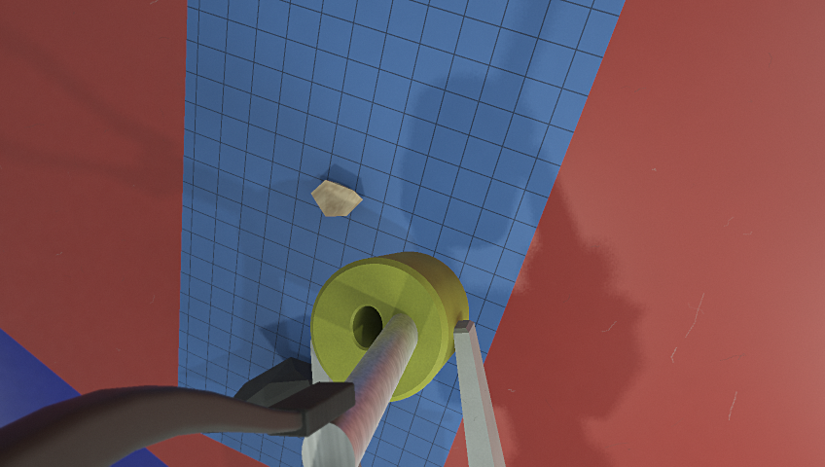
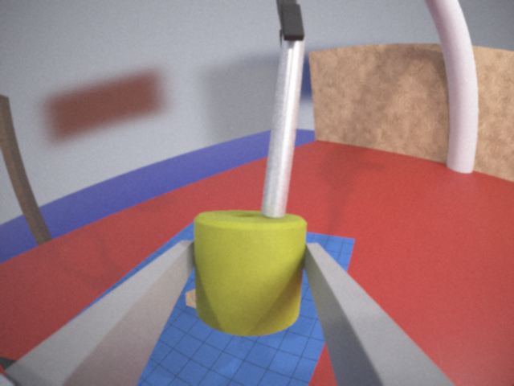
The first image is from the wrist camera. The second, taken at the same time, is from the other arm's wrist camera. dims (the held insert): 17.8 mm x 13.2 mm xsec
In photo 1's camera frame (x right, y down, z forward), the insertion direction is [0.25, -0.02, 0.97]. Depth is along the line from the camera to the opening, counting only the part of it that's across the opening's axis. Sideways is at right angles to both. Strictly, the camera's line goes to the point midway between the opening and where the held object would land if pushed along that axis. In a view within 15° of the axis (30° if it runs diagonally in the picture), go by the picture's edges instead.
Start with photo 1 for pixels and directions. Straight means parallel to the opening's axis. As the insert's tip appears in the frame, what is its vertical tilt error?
Tip tilted up
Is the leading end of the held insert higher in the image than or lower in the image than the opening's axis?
Lower
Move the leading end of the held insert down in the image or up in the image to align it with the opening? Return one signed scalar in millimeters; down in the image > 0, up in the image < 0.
-10.2
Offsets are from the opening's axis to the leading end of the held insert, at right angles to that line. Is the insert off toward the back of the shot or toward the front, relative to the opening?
Toward the front
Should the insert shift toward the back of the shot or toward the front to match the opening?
Toward the back
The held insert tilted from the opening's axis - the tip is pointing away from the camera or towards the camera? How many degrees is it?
Away, 2 degrees
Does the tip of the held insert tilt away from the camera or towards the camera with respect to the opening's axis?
Away
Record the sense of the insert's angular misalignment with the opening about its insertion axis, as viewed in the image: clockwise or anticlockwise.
anticlockwise
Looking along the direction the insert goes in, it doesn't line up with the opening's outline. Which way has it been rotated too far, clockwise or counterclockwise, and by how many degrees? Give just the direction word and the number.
counterclockwise 7
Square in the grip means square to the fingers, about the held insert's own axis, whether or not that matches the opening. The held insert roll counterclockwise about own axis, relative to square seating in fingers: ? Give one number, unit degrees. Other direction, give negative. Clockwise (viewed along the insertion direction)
0
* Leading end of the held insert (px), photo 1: x=402, y=334
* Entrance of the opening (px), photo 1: x=366, y=327
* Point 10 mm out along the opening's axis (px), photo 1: x=358, y=331
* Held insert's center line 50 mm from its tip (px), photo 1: x=375, y=378
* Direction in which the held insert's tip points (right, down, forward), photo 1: [0.16, -0.12, 0.98]
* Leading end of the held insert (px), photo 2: x=272, y=213
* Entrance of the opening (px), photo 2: x=244, y=215
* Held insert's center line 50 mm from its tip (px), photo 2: x=284, y=122
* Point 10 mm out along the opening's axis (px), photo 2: x=244, y=197
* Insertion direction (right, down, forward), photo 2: [-0.04, 1.00, 0.02]
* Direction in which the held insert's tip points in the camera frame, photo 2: [-0.12, 0.98, 0.13]
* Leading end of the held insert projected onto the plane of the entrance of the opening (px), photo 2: x=272, y=216
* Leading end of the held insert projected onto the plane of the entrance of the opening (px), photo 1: x=403, y=333
